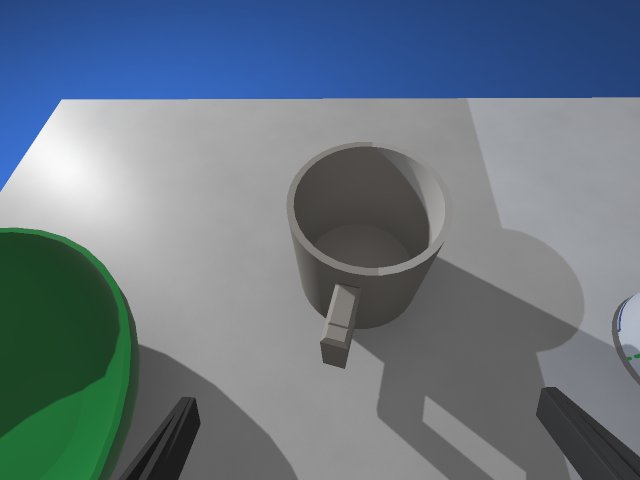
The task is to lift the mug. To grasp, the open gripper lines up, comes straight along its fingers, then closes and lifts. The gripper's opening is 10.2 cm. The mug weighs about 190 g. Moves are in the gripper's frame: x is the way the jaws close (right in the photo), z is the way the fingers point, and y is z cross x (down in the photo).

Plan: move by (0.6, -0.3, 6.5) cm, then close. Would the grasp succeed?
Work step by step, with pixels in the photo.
Open fingertips: (257, 295) and (470, 288)
Their height above the table: 5.5 cm
Way in: clear.
The fingers overlap it by 2.3 cm from their tips.
Width at the pads: 4.1 cm
Once gripped, the pads press on it head-on.
Weight: about 190 g
Center of mass: (359, 256)
The pads can hold that.
Answer: Yes
